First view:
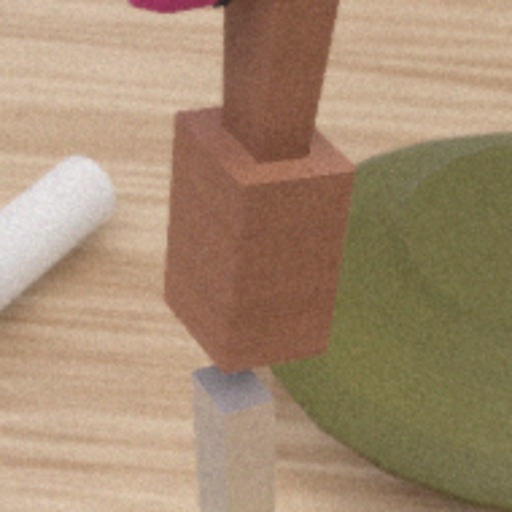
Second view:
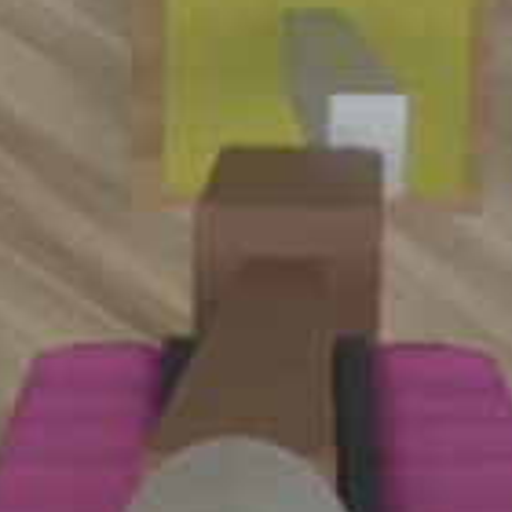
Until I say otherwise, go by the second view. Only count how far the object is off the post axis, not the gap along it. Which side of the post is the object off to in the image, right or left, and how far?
Left, 4.2 mm
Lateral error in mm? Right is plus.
-4.2 mm
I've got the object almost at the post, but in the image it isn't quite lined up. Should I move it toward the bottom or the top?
top
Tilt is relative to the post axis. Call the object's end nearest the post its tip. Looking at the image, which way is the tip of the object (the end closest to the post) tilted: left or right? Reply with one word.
right
